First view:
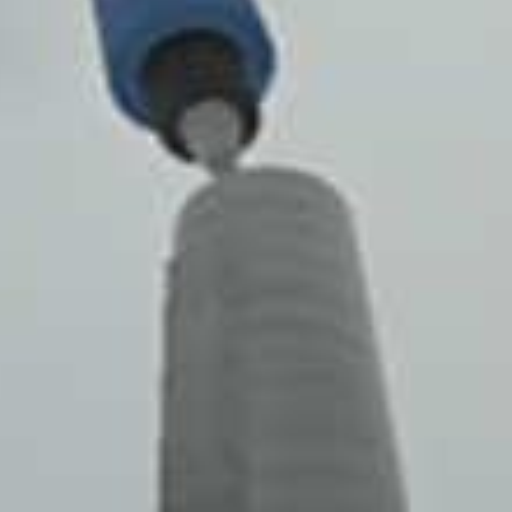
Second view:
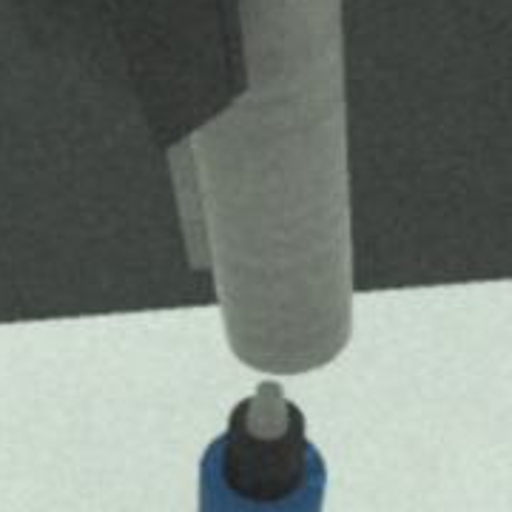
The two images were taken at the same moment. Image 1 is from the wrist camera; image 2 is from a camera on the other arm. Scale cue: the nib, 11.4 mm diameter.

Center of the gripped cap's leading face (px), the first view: [263, 234]
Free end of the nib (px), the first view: [222, 162]
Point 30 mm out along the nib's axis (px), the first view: [296, 383]
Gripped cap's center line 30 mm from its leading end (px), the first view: [284, 484]
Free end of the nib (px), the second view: [269, 389]
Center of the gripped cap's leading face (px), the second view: [288, 326]
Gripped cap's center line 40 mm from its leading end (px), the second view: [258, 48]
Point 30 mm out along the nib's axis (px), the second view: [286, 203]
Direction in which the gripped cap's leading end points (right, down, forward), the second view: [0.17, 0.59, 0.79]
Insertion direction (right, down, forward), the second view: [0.02, 0.66, 0.75]
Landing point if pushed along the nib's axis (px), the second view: [282, 386]
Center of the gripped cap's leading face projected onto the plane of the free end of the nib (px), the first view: [239, 165]

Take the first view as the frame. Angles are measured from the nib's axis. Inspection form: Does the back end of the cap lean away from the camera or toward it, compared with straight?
The back end leans 4° toward the camera.

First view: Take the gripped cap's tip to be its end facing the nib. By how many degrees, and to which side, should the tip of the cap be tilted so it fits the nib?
8° to the left

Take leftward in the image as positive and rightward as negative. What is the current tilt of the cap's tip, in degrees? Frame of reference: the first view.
-8°

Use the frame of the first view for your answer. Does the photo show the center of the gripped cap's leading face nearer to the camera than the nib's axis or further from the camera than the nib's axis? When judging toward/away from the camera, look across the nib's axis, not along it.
Further

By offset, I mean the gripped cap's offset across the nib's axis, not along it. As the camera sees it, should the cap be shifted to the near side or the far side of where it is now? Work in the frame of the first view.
the near side
